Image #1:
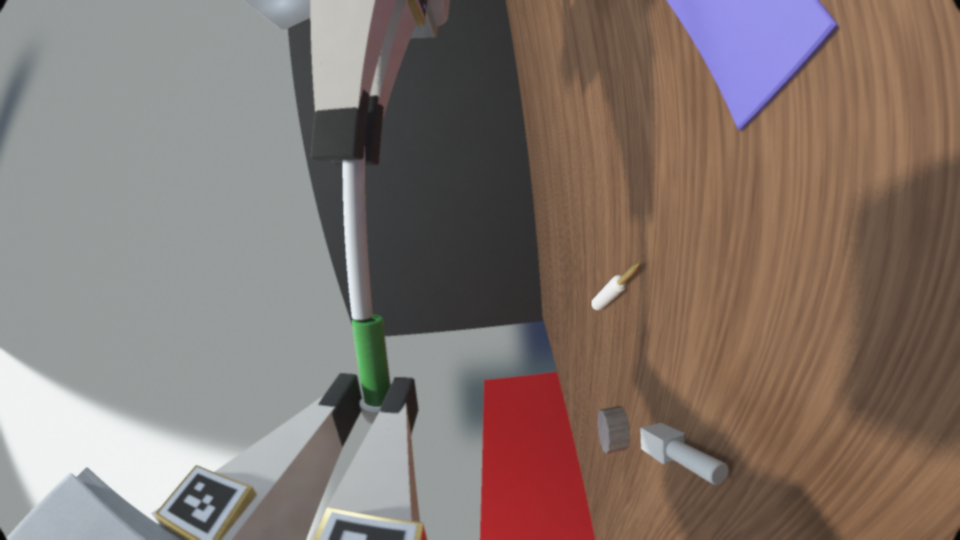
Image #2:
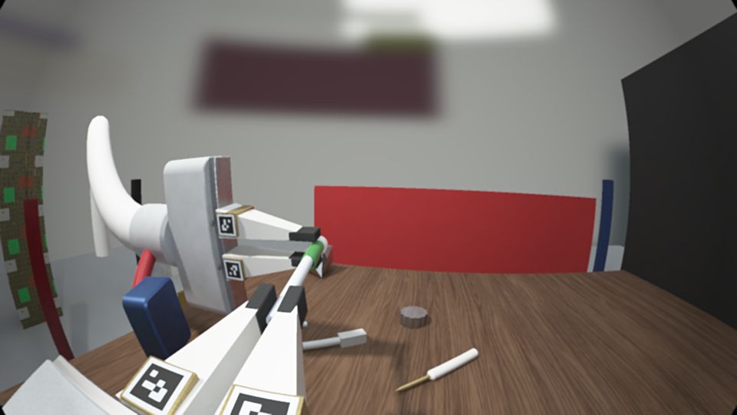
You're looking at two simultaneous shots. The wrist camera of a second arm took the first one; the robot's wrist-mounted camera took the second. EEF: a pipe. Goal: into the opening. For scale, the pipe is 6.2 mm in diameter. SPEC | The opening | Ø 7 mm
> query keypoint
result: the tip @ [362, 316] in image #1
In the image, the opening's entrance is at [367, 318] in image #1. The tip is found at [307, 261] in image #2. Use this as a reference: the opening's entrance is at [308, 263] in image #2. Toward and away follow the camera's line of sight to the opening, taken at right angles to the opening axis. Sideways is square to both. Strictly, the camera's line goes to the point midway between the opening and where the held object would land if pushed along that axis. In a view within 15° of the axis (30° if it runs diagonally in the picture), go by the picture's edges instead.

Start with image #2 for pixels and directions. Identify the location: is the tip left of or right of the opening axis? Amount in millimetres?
Left, 0.7 mm

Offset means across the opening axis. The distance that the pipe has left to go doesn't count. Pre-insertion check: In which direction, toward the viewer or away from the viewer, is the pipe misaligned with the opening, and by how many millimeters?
Toward the viewer, 1.3 mm
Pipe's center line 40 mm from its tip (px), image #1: [354, 177]
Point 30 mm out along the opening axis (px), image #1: [359, 215]
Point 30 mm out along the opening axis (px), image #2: [294, 287]
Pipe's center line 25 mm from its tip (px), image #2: [296, 281]
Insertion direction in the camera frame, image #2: [0.01, -0.20, 0.98]
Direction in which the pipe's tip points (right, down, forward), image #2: [0.01, -0.20, 0.98]
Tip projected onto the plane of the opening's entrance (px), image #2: [308, 260]
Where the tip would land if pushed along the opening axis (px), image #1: [362, 318]
